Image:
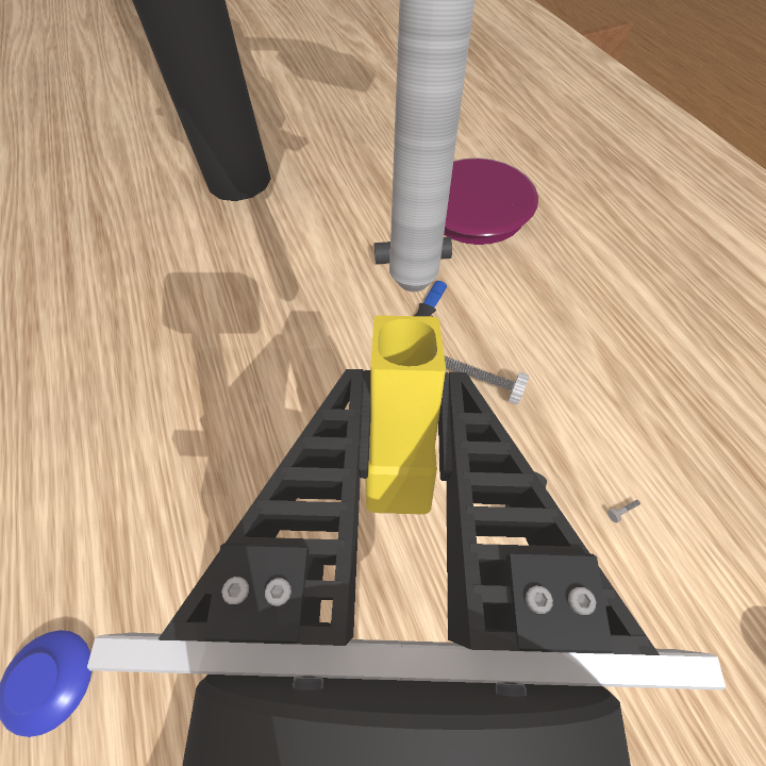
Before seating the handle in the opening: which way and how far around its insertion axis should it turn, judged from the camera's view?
counterclockwise 8°
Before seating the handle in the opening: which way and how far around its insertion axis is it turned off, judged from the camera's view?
clockwise 8°
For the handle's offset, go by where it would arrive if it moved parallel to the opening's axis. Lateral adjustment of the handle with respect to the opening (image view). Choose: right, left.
Left
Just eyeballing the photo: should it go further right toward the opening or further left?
It should go further left.
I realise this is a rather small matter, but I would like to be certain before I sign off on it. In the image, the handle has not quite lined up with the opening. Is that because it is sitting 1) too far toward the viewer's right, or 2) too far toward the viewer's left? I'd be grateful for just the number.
1
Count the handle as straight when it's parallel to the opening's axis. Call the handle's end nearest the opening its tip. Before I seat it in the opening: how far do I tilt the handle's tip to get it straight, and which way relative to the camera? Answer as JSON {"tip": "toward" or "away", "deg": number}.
{"tip": "toward", "deg": 8}
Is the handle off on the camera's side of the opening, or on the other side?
the camera's side
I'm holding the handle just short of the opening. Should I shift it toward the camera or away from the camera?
I should shift it away from the camera.
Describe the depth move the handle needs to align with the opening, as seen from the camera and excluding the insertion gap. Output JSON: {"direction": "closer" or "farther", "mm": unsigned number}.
{"direction": "farther", "mm": 5.4}
